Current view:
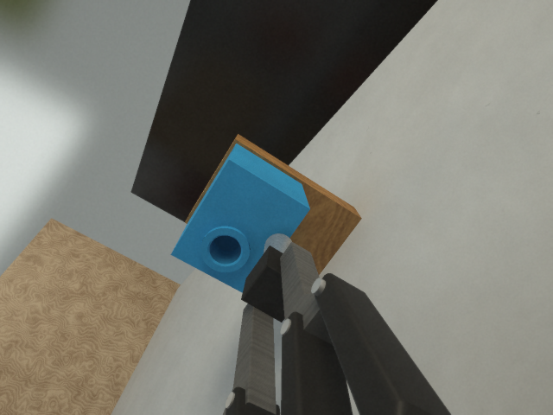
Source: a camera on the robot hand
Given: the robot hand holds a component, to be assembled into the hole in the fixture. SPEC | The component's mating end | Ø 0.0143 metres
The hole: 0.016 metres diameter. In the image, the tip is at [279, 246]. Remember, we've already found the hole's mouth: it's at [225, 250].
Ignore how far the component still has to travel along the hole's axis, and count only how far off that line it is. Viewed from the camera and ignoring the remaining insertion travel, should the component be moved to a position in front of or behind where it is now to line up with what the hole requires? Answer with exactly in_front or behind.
behind

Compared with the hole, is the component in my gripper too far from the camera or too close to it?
It's too close to the camera.

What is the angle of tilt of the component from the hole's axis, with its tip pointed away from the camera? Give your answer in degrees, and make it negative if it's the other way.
-1
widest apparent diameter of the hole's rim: 32 px
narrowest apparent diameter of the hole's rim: 28 px
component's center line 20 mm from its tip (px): [277, 266]
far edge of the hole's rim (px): [224, 264]
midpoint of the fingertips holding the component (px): [276, 282]
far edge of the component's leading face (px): [277, 259]
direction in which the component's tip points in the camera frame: [0.04, -0.34, 0.94]
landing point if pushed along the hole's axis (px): [279, 245]
